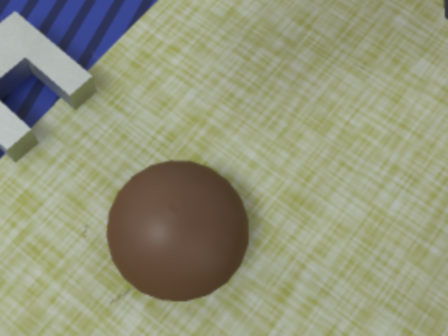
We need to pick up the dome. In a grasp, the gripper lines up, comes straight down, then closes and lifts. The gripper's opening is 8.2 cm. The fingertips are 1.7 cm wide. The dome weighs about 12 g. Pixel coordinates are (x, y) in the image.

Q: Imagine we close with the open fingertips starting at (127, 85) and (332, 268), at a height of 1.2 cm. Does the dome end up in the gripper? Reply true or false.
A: false
